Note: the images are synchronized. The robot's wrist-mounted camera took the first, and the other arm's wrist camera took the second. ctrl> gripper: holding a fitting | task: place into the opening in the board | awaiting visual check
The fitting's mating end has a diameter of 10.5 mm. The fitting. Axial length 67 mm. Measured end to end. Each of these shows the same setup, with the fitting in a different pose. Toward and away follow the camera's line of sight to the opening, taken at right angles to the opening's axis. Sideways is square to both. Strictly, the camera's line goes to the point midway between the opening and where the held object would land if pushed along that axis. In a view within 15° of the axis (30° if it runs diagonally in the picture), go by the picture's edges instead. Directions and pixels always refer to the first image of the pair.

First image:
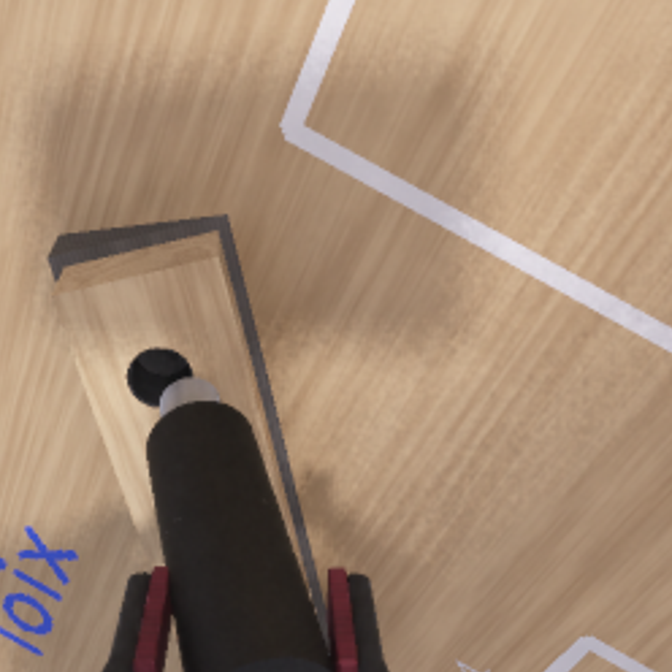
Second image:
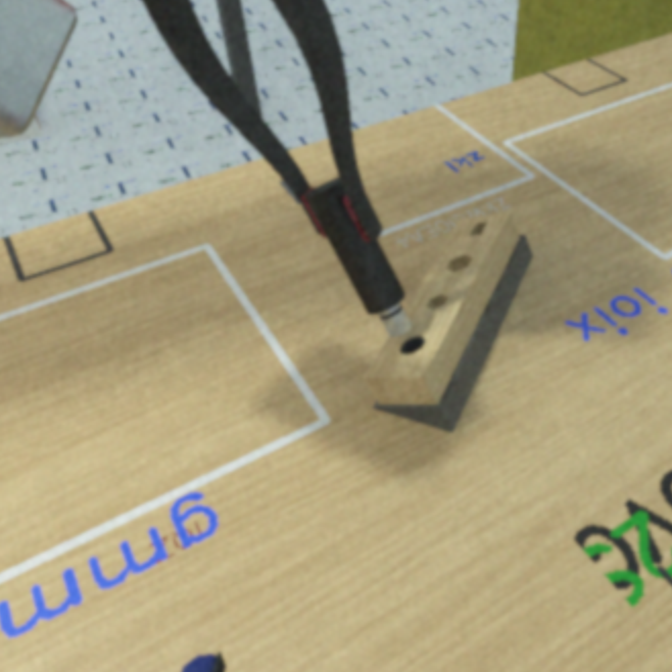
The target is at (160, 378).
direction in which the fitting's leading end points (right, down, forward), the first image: [-0.21, -0.59, 0.78]
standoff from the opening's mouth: 6 mm

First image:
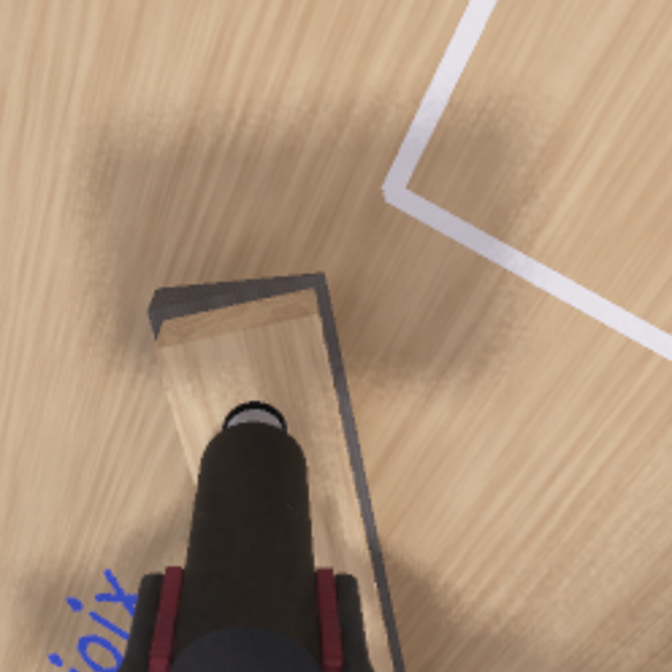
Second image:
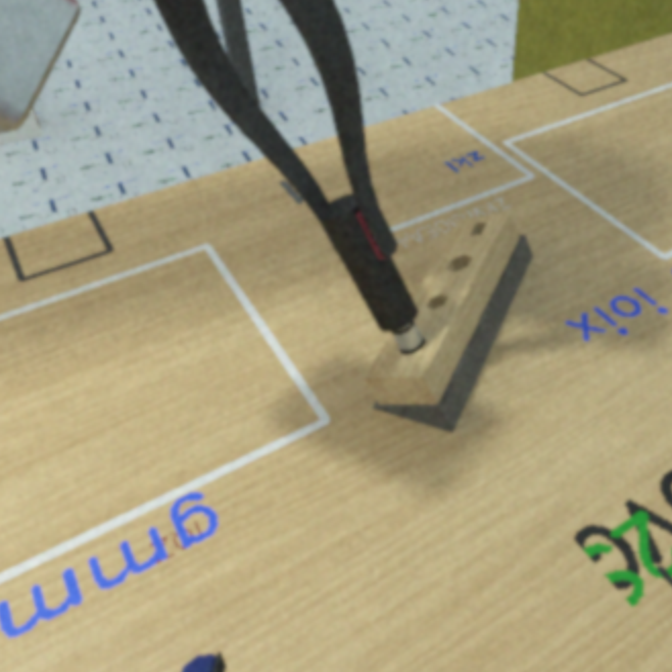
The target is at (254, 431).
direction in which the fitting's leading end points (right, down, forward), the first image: [0.00, -0.46, 0.89]
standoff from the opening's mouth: 1 mm

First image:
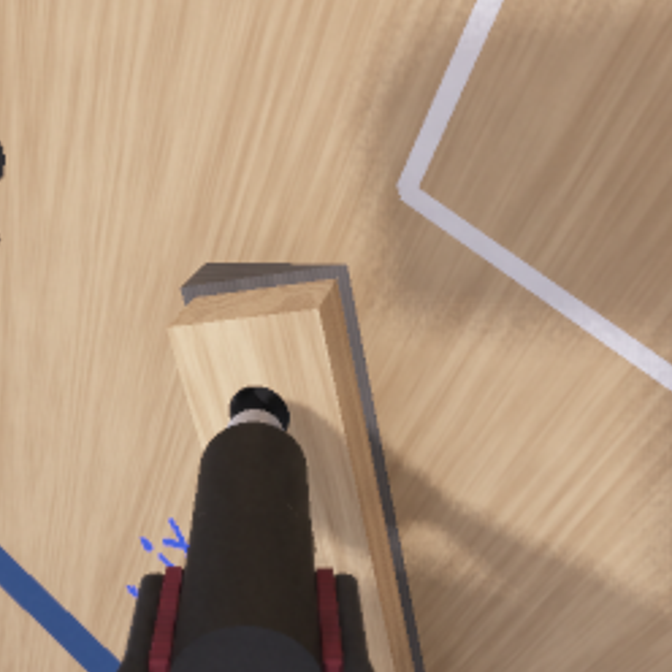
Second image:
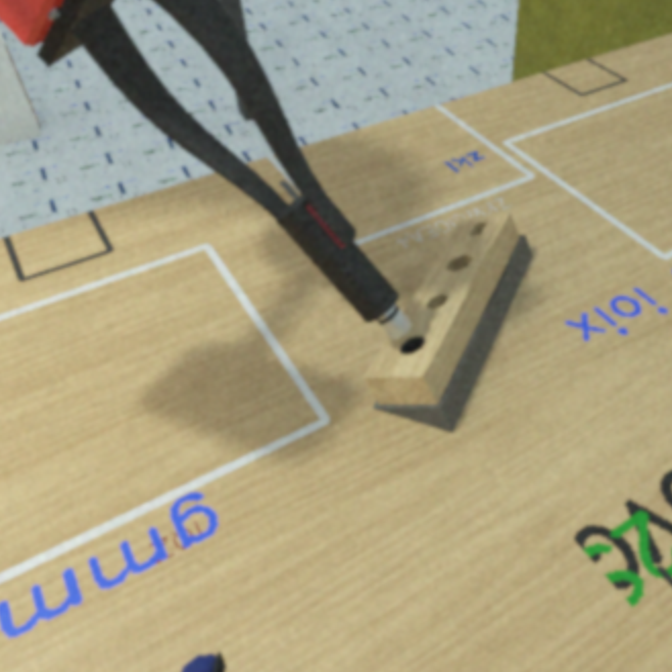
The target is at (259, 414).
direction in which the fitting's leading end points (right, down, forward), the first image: [0.00, -0.46, 0.89]
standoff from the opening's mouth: 8 mm

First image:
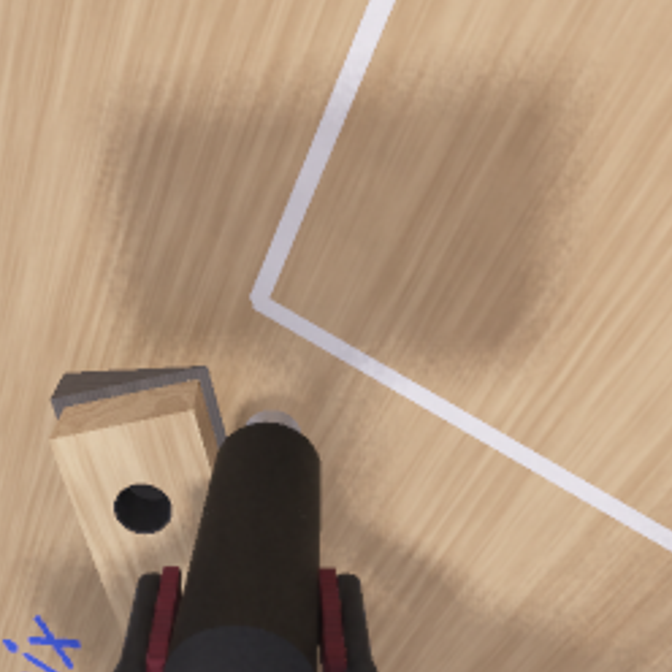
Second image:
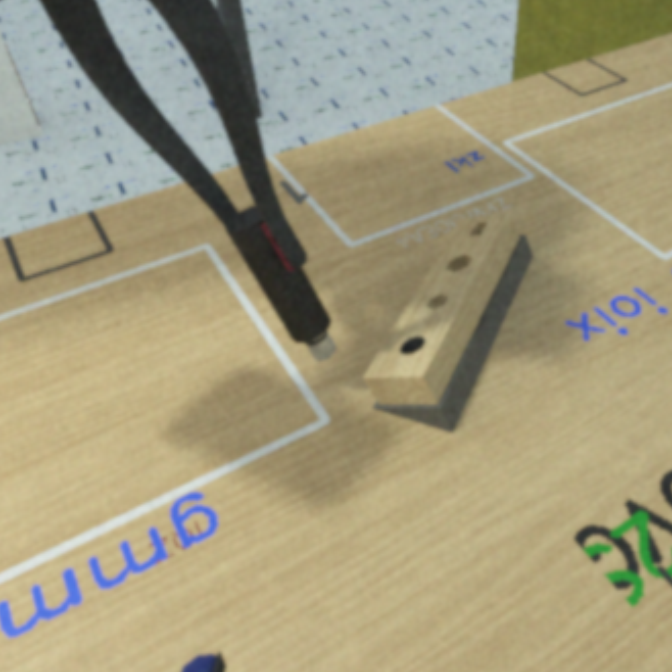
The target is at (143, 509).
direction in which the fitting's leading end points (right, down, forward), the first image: [0.05, -0.46, 0.89]
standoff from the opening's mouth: 12 mm

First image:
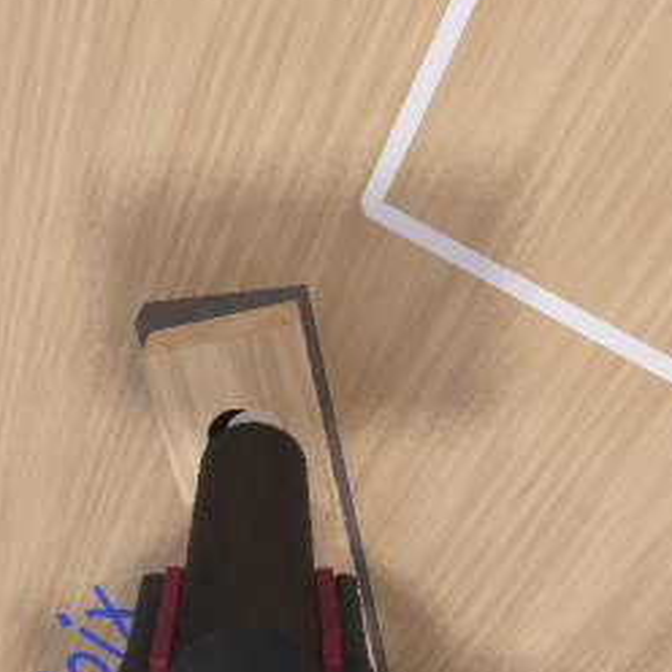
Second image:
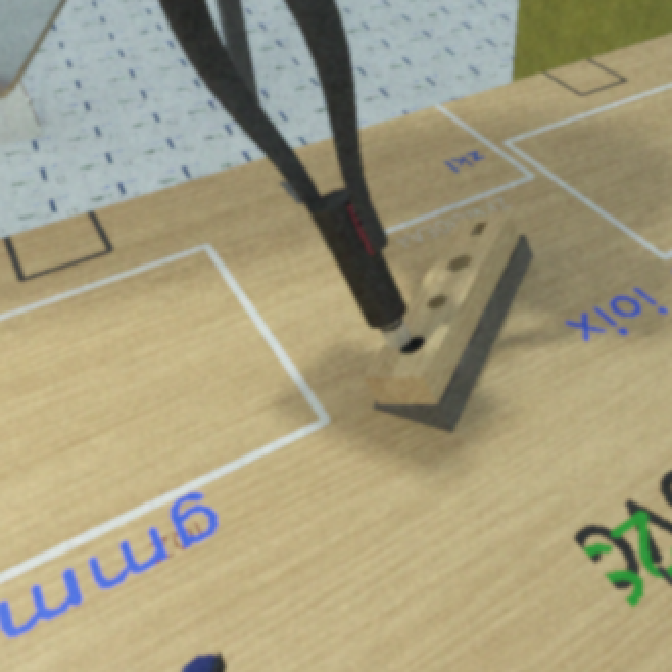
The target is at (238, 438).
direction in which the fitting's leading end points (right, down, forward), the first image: [0.00, -0.46, 0.89]
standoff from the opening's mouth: 4 mm
